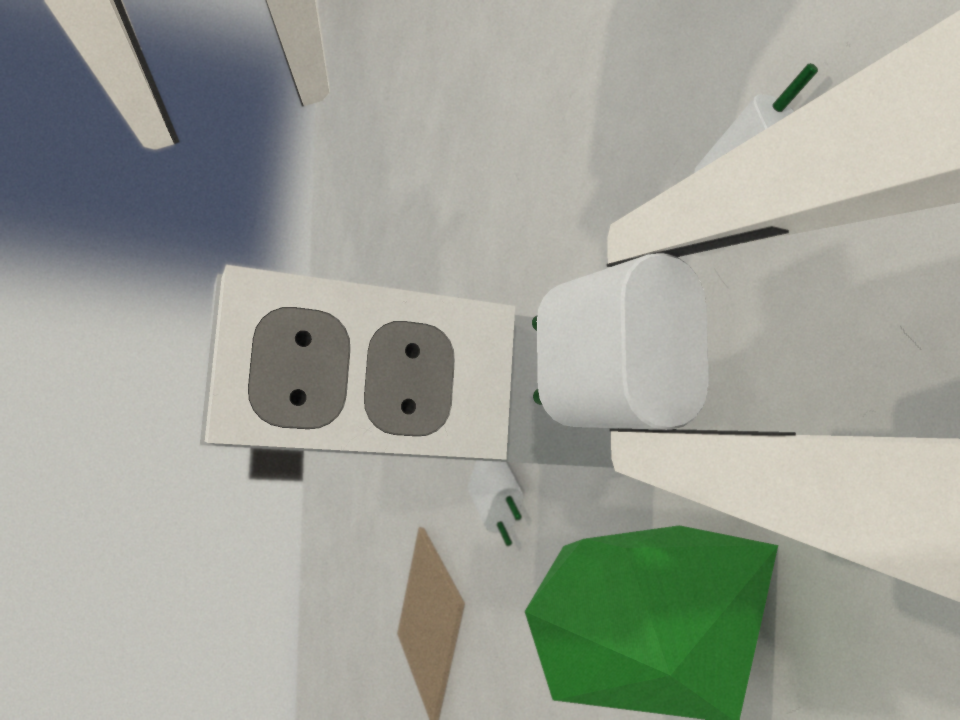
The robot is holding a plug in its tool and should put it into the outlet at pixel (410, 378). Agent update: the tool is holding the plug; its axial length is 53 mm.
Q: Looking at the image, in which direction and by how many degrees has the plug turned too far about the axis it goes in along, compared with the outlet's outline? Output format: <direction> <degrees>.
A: counterclockwise 5
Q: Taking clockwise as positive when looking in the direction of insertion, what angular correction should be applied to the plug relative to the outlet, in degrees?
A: 5°
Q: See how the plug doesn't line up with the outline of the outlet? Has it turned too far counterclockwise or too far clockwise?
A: counterclockwise
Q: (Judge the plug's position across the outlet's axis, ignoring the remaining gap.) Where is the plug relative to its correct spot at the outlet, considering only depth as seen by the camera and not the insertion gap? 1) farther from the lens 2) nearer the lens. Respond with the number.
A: 1
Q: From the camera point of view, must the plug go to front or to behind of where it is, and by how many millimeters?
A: To front, 13 mm
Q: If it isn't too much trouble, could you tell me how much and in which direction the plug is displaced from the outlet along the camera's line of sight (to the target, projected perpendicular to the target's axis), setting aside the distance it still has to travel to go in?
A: 13 mm away from the camera
